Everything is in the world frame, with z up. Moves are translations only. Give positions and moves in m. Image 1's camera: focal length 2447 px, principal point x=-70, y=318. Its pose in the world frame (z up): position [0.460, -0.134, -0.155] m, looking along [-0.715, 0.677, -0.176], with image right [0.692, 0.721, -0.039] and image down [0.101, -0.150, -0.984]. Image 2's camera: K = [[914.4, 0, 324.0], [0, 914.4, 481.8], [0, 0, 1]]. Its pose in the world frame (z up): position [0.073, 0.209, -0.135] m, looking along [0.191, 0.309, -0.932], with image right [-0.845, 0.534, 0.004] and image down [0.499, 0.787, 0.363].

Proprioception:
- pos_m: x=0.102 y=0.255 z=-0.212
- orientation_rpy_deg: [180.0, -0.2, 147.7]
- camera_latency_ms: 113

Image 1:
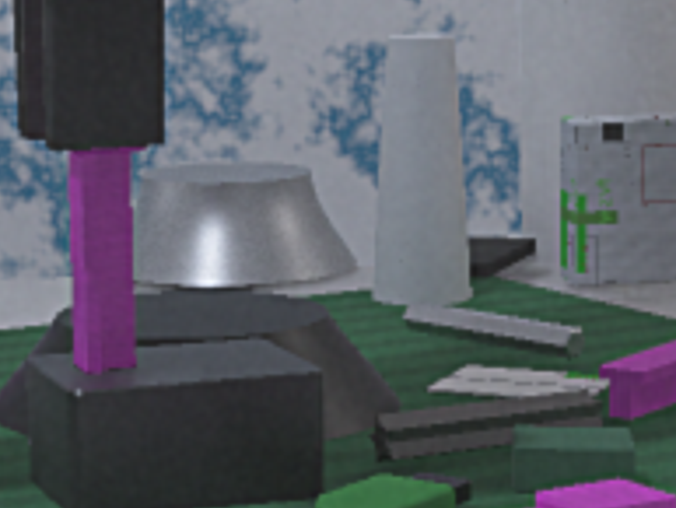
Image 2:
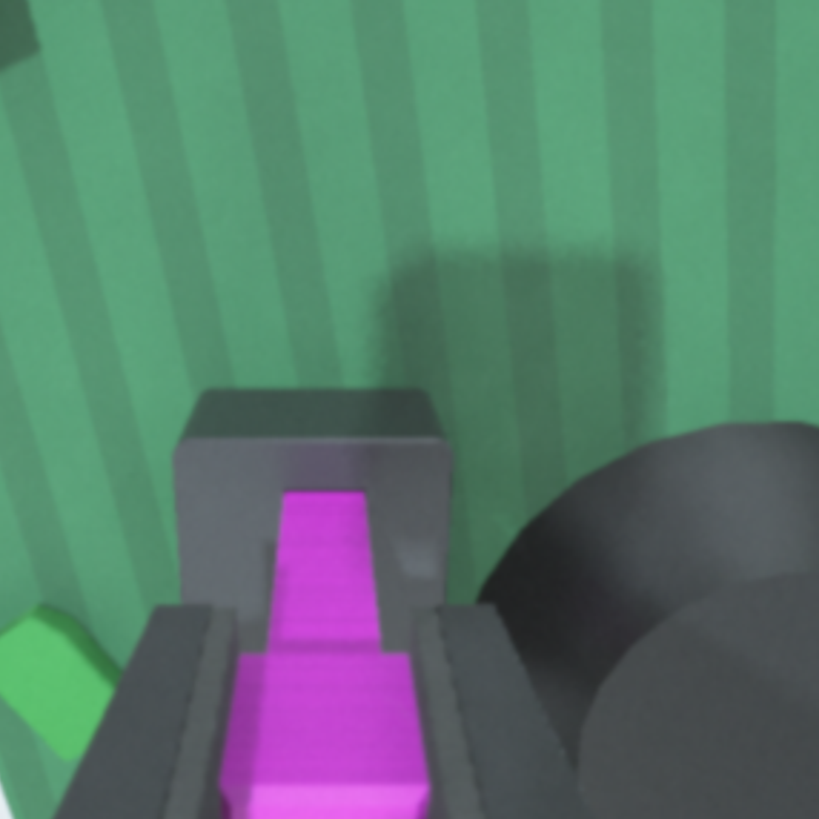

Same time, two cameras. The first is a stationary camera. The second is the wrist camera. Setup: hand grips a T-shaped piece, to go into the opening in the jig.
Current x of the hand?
0.102 m
